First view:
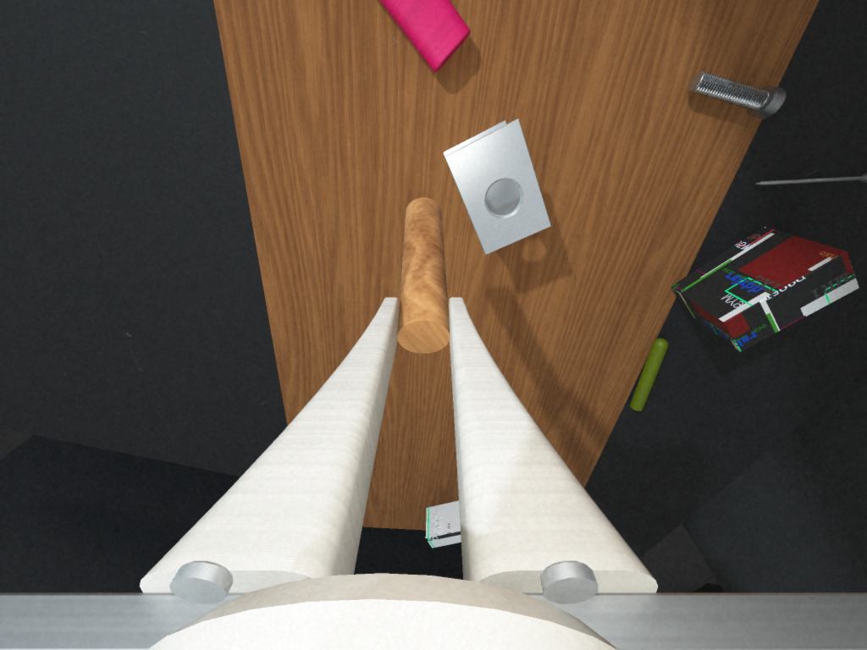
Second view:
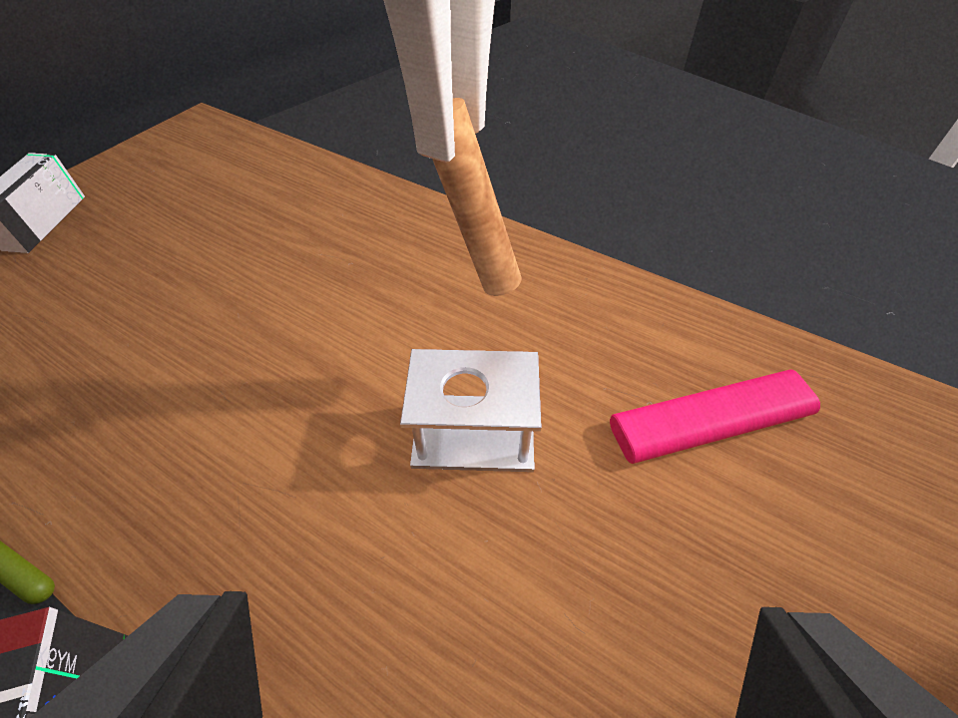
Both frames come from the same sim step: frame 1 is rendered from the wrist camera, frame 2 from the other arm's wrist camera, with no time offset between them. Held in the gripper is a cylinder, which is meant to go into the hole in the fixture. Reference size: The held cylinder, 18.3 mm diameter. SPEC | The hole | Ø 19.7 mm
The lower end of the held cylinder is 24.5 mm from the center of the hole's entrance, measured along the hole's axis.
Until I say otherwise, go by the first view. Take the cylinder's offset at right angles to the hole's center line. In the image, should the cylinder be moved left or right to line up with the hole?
Right
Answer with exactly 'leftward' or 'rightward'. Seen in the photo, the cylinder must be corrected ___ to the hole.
rightward
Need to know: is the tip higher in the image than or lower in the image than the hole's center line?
lower
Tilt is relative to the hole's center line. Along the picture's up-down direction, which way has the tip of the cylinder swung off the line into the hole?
Upward
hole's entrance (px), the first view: [503, 198]
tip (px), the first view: [423, 214]
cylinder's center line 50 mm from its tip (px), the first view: [423, 280]
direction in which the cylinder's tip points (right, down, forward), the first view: [-0.03, -0.74, 0.67]
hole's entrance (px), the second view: [464, 386]
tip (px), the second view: [502, 283]
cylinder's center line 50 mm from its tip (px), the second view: [467, 184]
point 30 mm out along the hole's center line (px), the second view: [462, 343]
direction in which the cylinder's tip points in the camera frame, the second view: [0.31, 0.68, 0.66]
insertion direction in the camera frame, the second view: [0.01, 0.62, 0.79]
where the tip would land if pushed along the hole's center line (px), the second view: [500, 319]
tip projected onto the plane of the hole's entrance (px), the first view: [425, 204]
